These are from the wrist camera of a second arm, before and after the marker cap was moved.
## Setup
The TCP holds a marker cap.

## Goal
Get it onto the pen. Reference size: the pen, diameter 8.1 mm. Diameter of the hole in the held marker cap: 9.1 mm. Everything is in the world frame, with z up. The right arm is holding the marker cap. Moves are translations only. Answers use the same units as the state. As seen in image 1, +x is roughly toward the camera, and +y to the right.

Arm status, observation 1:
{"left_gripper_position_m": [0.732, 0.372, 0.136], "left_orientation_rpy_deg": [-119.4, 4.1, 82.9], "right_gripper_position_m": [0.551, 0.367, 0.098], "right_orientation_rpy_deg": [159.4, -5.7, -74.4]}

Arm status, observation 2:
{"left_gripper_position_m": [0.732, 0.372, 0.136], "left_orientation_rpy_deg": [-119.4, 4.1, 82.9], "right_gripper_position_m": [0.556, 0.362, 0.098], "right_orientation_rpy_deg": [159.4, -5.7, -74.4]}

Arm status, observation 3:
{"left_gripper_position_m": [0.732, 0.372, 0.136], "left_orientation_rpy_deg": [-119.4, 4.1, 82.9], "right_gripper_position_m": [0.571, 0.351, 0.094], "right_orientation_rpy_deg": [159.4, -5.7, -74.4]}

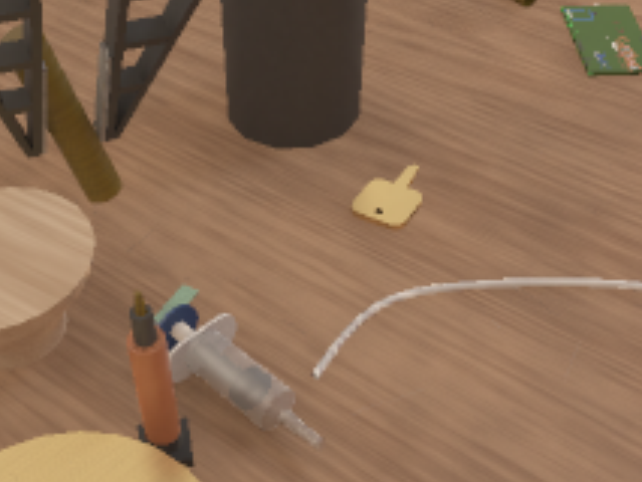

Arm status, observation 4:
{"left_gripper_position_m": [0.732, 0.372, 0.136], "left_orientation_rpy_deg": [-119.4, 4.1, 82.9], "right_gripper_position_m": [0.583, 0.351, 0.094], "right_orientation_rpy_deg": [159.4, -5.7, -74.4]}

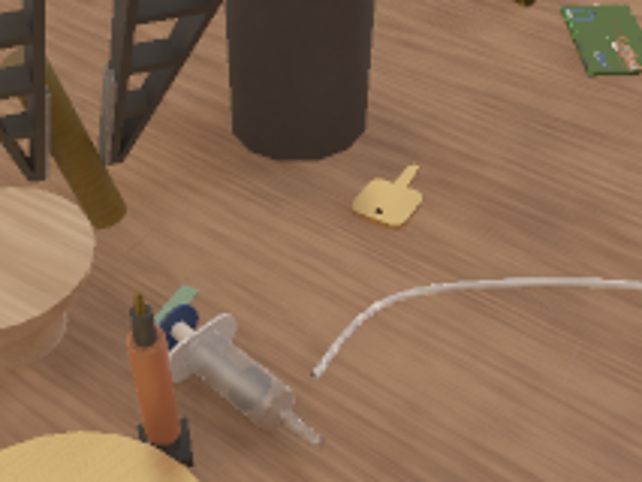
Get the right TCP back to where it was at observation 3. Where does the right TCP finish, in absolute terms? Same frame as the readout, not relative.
[0.571, 0.351, 0.094]

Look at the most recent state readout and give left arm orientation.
[-119.4, 4.1, 82.9]
